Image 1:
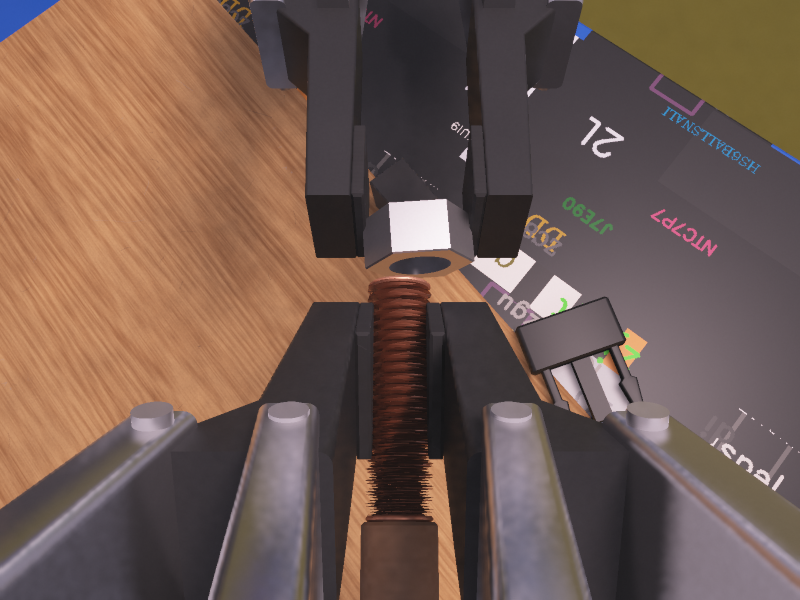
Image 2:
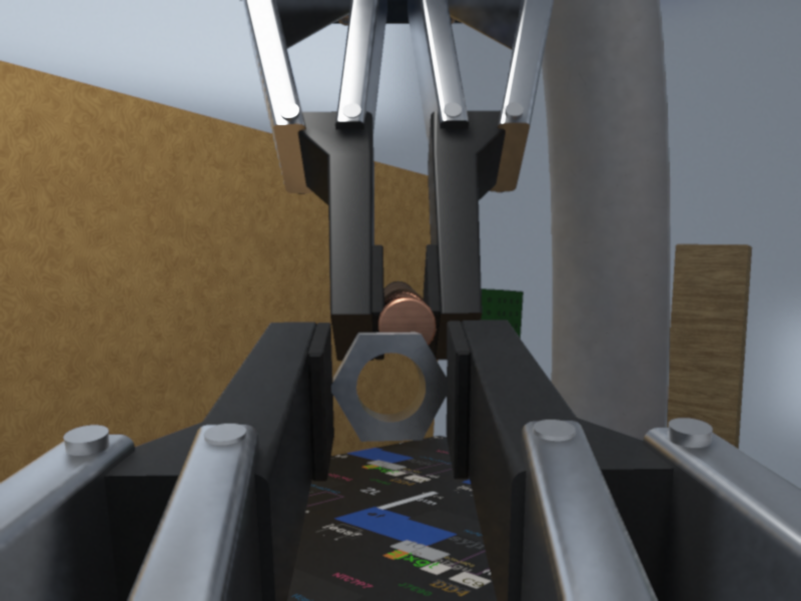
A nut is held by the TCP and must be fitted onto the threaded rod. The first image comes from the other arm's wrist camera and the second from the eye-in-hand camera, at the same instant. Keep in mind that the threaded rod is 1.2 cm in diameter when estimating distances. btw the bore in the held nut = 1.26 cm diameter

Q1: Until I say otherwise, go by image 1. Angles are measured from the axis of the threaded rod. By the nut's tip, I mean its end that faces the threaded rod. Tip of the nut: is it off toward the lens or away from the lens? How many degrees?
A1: Away from the lens, 3°

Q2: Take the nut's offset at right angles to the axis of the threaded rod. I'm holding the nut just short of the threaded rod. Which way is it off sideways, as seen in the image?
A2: Right.

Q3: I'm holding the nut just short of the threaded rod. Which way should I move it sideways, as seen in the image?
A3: Left.

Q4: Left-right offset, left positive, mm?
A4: -4 mm

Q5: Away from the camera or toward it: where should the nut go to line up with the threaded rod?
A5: Toward it

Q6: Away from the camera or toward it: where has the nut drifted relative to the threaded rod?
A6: Away from it

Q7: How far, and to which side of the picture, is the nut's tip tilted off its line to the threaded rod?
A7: 4° to the right

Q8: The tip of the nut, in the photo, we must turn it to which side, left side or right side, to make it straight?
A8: left

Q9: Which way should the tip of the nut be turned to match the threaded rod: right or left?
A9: Left
